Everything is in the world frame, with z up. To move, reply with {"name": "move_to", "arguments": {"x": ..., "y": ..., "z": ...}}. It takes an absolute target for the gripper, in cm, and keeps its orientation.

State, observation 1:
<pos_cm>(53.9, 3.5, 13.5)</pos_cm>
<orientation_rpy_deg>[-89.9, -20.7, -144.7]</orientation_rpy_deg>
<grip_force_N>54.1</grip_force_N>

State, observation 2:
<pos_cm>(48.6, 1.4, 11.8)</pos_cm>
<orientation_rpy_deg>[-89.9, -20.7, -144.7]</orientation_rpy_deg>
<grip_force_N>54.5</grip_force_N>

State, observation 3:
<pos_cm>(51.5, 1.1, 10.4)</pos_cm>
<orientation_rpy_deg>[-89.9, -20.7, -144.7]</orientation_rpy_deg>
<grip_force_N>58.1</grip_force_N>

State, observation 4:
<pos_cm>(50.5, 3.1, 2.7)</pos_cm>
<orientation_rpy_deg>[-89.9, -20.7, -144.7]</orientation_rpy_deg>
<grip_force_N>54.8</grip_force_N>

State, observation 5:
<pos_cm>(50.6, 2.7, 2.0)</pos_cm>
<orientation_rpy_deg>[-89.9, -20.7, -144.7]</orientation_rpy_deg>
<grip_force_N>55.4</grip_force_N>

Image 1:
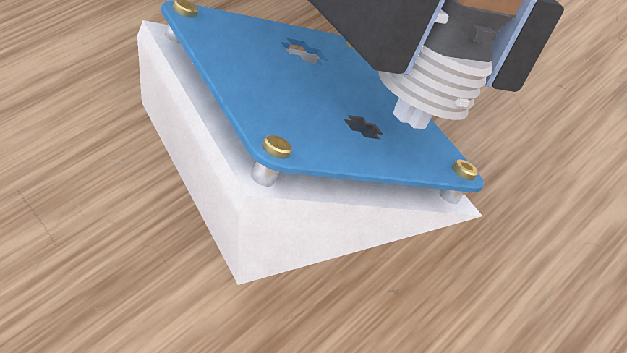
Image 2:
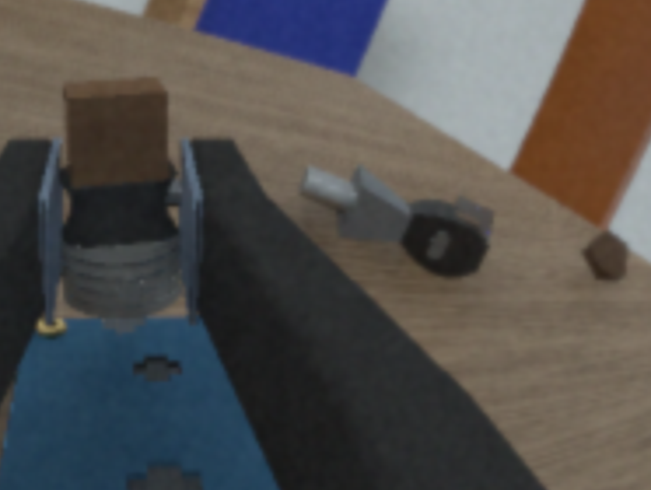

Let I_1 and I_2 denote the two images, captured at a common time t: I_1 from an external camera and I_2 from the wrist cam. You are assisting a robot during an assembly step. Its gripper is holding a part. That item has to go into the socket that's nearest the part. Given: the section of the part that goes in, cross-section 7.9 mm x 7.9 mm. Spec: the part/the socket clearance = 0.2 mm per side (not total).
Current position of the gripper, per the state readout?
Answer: (50.6, 2.7, 2.0)
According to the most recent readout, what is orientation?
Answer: [-89.9, -20.7, -144.7]
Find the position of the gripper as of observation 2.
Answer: (48.6, 1.4, 11.8)
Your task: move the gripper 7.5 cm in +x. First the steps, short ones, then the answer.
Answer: Now at (50.6, 2.7, 2.0)
Move by (7.5, 0.0, 0.0)
x: 50.6 + 7.5 = 58.1
y: 2.7 + 0.0 = 2.7
z: 2.0 + 0.0 = 2.0
Answer: {"name": "move_to", "arguments": {"x": 58.1, "y": 2.7, "z": 2.0}}
